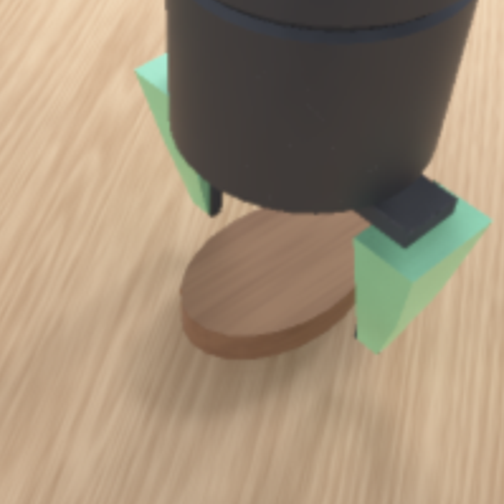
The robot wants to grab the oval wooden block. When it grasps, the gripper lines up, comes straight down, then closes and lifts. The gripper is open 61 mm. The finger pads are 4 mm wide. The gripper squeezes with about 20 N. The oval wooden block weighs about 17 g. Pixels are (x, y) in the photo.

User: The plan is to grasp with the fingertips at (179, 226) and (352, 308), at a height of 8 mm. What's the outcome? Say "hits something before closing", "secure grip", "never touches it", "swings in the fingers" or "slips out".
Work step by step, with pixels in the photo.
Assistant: Way in: clear.
The fingers overlap it by 4 mm from their tips.
Width at the pads: 45 mm
Once gripped, the pads press on it about 10° from head-on.
Weight: about 17 g
Center of mass: (278, 275), 1 mm horizontally from the middle of where it's gripped
The pads can hold that.
Answer: secure grip
